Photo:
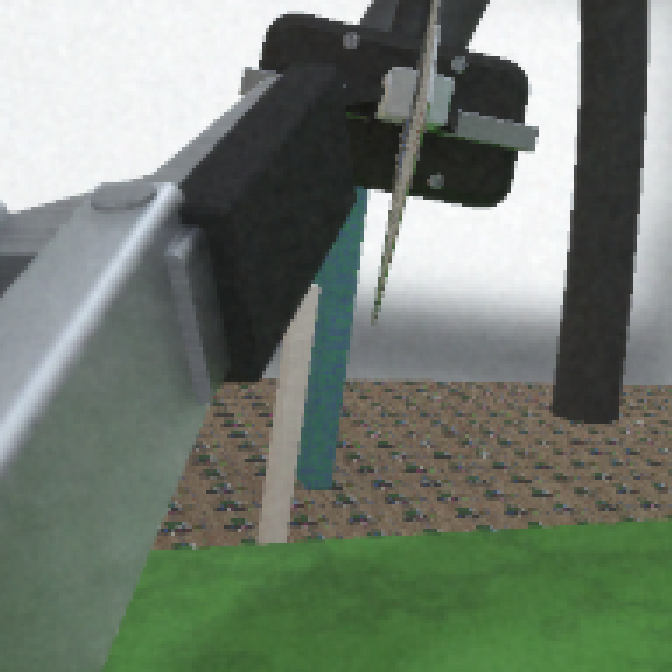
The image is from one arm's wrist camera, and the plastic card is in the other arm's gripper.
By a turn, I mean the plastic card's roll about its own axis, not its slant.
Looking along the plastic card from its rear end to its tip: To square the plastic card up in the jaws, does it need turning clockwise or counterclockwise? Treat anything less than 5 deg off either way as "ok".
ok
